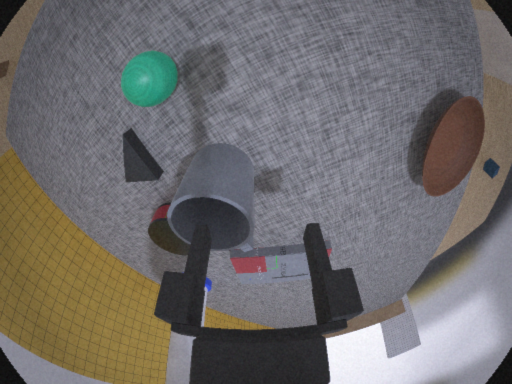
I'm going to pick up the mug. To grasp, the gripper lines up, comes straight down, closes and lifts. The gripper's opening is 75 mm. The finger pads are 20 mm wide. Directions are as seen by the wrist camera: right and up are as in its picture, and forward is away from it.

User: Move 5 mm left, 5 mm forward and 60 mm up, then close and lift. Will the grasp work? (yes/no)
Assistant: no

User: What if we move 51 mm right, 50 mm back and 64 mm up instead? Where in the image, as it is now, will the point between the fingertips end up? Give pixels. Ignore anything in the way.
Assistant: (348, 134)

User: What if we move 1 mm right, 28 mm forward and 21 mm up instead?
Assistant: (258, 203)

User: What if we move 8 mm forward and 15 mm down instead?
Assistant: (257, 248)

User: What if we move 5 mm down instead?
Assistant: (257, 238)

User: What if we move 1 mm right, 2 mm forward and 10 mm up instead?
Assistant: (258, 220)

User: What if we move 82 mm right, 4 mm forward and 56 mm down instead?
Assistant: (344, 284)

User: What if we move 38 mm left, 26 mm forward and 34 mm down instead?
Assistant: (217, 260)

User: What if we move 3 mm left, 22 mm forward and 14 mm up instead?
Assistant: (254, 212)
